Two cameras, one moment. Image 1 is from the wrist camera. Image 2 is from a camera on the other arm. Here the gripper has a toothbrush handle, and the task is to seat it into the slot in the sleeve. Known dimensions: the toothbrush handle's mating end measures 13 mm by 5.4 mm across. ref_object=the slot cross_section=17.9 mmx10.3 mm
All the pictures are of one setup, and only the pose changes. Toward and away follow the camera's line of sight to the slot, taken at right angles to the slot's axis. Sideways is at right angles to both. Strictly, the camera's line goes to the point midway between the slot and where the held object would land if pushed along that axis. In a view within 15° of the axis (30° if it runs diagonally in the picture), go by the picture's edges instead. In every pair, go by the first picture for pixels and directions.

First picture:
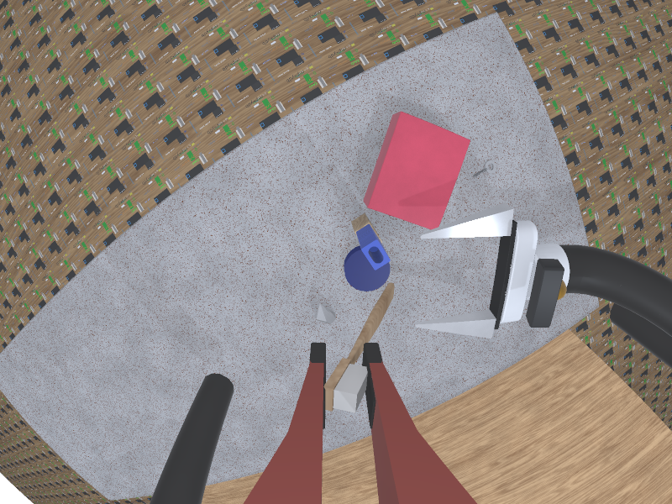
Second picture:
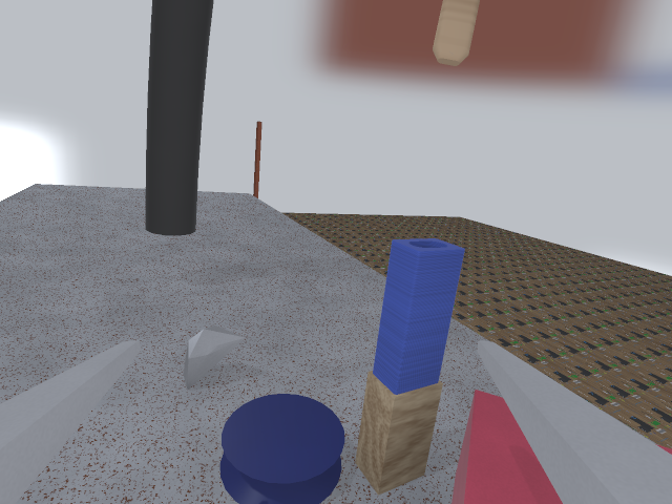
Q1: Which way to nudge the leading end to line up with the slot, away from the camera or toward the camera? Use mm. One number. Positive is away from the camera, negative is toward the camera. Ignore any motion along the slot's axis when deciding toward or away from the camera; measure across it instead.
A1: -5.4
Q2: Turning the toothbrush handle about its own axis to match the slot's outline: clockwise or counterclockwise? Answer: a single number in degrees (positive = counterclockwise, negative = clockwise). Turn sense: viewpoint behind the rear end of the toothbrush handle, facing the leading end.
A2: +35
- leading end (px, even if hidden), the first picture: [391, 289]

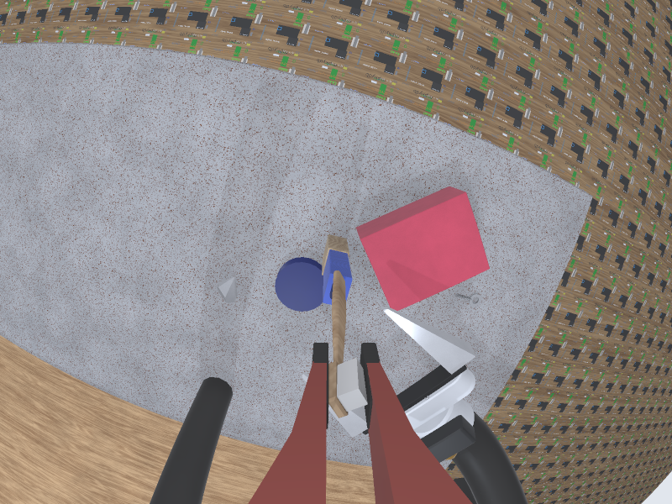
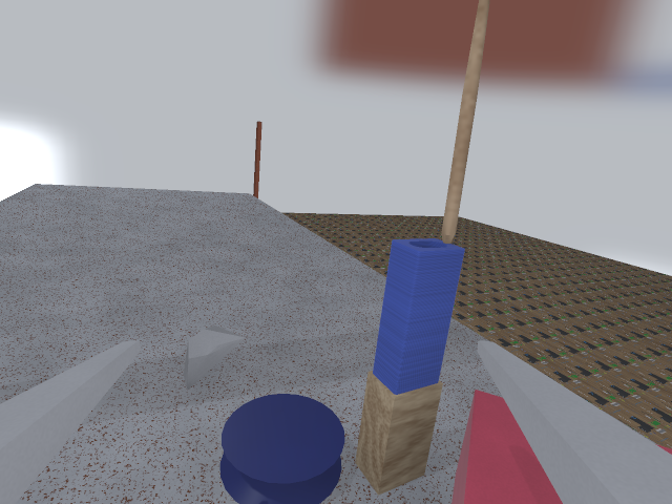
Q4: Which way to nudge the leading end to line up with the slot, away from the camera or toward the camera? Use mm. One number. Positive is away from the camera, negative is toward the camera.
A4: +12.0
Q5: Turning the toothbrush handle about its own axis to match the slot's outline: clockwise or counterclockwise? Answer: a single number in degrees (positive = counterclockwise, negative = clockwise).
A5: -40
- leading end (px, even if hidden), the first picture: [339, 276]

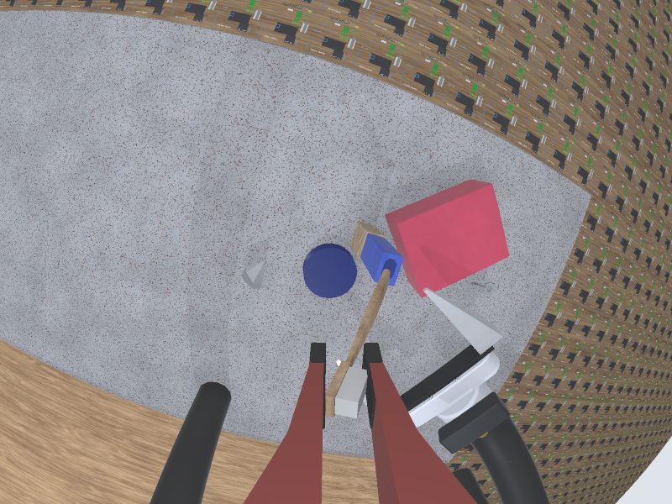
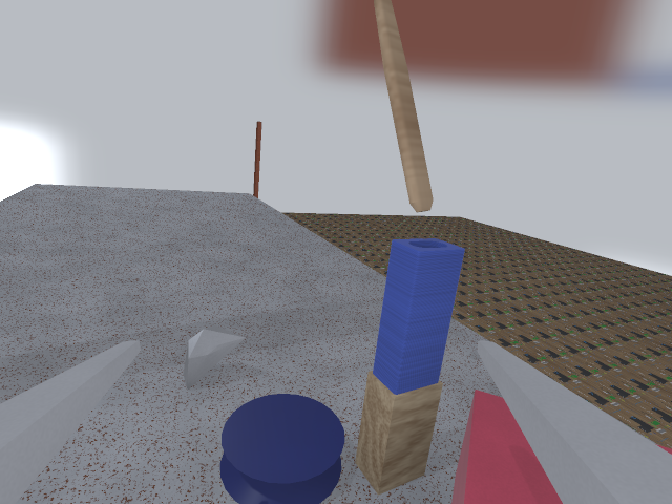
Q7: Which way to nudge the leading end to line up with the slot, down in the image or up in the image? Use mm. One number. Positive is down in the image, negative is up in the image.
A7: +0.2
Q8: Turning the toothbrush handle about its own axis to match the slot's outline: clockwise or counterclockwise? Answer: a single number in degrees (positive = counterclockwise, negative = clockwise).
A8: -15
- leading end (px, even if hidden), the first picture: [386, 275]

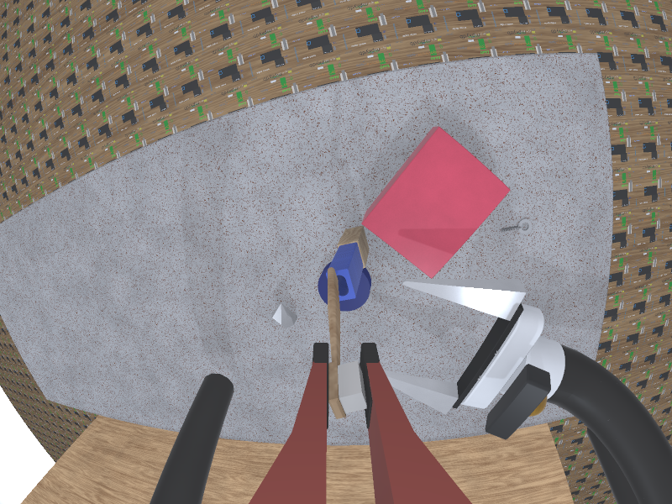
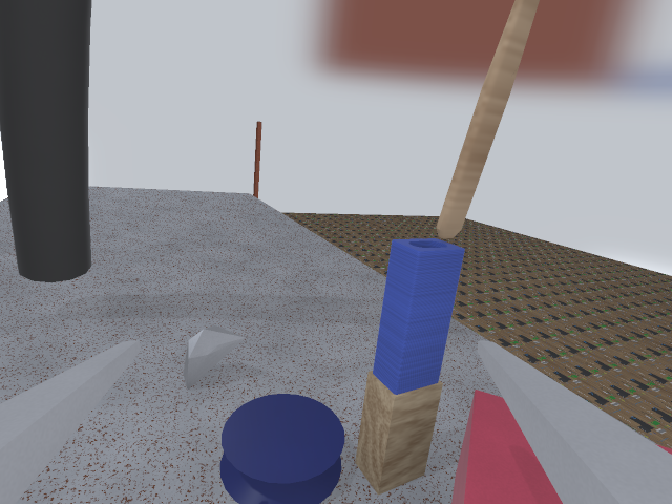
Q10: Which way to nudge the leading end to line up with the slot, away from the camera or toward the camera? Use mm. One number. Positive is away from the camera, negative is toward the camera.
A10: +8.4
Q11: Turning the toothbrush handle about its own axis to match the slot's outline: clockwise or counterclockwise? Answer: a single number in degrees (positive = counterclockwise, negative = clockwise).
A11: -2
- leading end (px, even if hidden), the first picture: [332, 273]

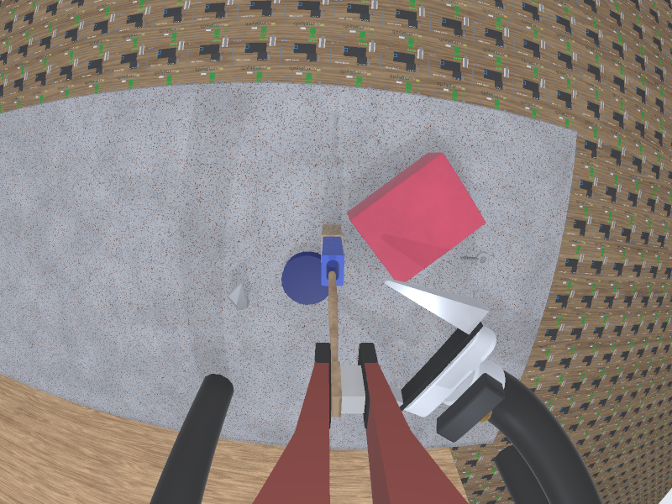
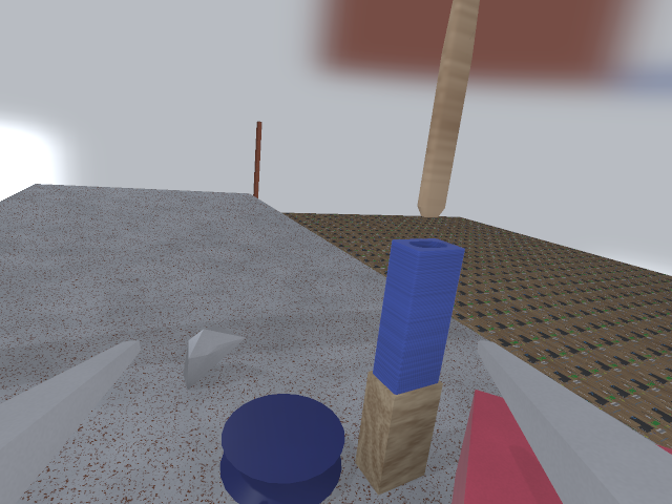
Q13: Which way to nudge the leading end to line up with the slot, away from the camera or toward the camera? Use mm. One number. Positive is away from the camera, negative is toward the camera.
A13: -1.2
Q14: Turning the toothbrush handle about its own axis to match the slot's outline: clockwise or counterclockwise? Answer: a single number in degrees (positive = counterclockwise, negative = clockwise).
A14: 0
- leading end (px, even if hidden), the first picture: [332, 277]

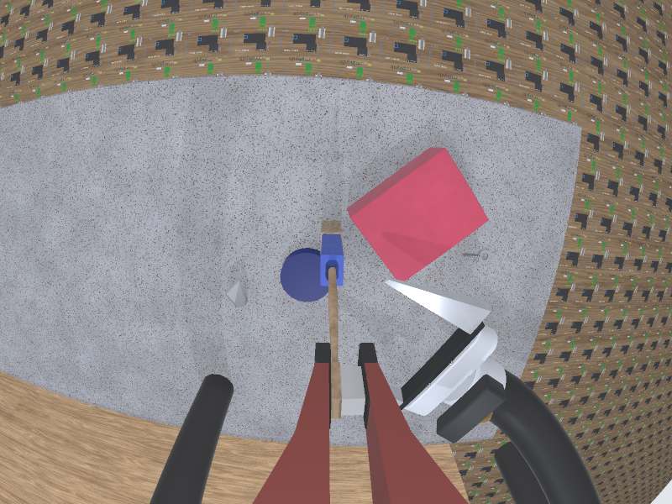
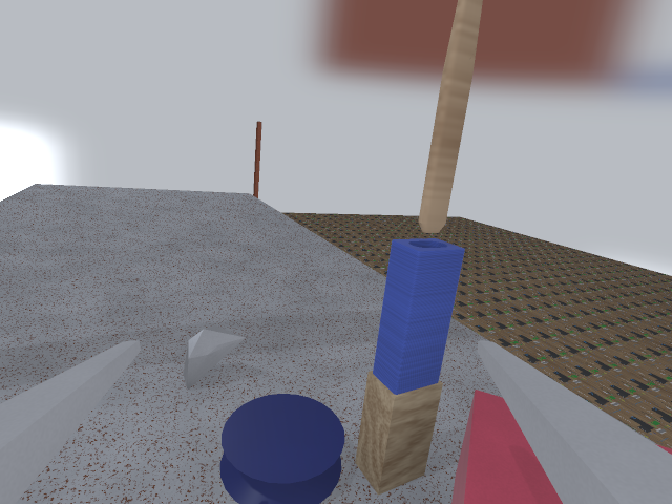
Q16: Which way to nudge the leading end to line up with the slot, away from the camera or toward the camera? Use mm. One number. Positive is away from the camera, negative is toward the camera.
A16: 0.0
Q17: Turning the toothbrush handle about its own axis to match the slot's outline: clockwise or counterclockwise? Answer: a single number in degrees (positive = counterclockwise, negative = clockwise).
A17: 0
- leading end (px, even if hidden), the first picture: [332, 273]
